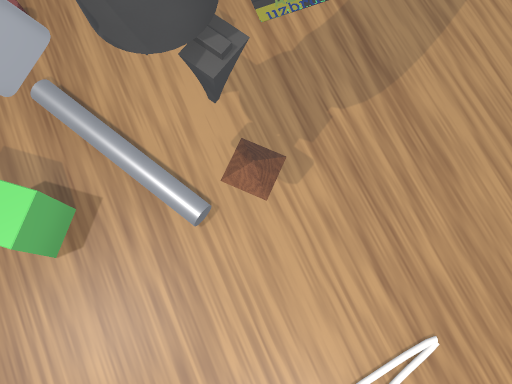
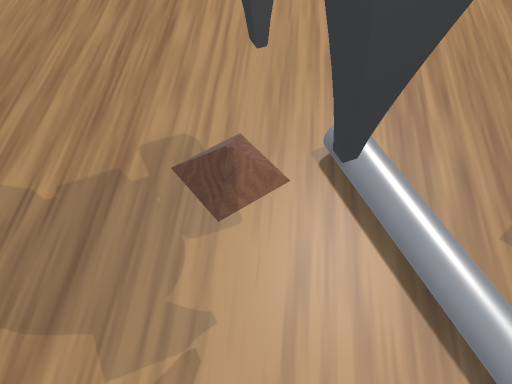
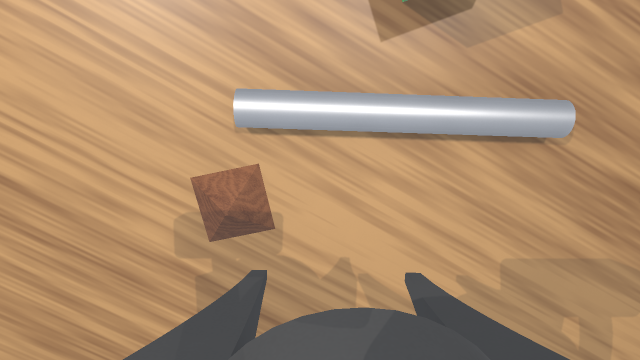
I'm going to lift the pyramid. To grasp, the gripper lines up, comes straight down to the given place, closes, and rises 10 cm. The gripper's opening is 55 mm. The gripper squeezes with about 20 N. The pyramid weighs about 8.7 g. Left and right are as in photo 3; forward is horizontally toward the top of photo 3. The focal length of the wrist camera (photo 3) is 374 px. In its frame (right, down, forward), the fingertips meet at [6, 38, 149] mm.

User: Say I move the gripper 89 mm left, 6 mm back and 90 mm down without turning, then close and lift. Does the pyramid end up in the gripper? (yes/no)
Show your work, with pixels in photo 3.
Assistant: Open fingertips: [144, 214] and [232, 216]
Their height above the table: 8 mm
Way in: a finger hits the pyramid at [228, 219].
Answer: no
